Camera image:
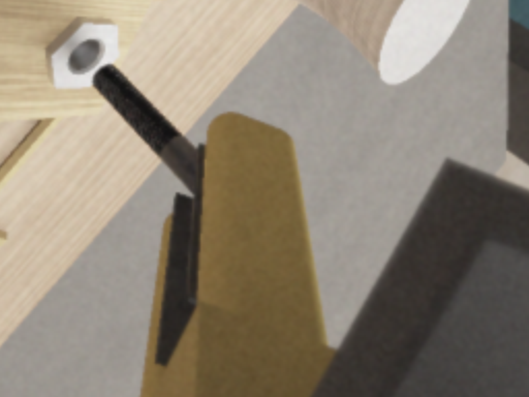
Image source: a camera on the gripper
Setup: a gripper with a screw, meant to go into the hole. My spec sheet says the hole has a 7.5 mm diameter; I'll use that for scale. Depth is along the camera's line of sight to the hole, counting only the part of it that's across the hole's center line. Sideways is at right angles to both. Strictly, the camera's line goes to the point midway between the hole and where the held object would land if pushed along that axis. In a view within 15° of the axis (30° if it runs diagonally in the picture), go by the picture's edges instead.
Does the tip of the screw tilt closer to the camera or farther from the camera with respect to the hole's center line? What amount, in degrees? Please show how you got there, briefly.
Tip at (103,75)
20 mm back along its center line: (163,138)
If it were straight, that would be at (164,138)
The difference has a component of 0.0 px closer to the camera
At about 2.9 px/mm, that's 0.0 / 2.9 = 0.0 mm
Its rear end leans asin(0.0 / 20) = 0° that way
So: 0°
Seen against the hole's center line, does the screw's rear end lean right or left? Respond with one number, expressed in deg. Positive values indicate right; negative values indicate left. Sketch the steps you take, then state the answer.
Tip at (103,75)
20 mm back along its center line: (163,138)
If it were straight, that would be at (164,138)
The difference has a component of 0.4 px left
At about 5.75 px/mm, that's 0.4 / 5.75 = 0.1 mm
Its rear end leans asin(0.1 / 20) = 0° that way
So: 0
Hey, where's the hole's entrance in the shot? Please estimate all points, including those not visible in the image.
(86,56)
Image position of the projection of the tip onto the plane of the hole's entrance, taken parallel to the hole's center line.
(85,56)
